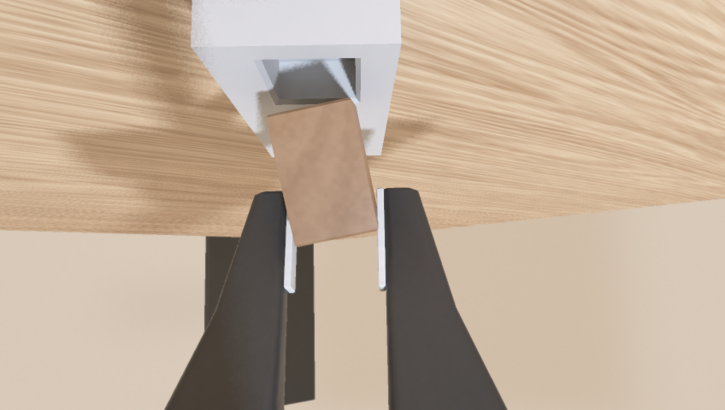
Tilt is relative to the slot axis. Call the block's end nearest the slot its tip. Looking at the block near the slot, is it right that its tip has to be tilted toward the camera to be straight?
No

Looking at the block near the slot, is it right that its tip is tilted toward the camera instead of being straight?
Yes

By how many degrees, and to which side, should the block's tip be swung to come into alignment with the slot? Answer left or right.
12 degrees, right

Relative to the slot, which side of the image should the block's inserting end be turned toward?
Right

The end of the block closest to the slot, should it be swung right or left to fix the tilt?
It should be swung right.

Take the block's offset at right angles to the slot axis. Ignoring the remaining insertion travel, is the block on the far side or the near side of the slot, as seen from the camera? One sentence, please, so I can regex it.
It is on the far side.

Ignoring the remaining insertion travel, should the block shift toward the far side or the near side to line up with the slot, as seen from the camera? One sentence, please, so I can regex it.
It should shift toward the near side.

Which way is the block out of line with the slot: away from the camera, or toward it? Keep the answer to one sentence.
It is out of line away from the camera.
